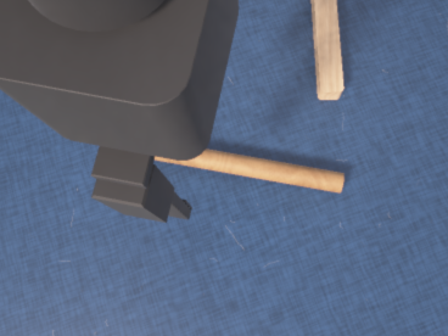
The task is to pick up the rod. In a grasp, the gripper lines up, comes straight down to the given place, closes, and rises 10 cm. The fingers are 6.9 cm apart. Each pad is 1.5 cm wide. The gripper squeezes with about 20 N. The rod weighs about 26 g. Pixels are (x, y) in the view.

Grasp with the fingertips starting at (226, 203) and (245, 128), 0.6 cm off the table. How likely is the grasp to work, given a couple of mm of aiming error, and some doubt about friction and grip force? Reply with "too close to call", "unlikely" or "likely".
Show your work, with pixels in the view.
Way in: clear.
The fingers overlap it by 1.2 cm from their tips.
Width at the pads: 1.7 cm
Once gripped, the pads press on it head-on.
Weight: about 26 g
Center of mass: (236, 164), 0.0 cm horizontally from the middle of where it's gripped
The pads can hold that.
Answer: likely
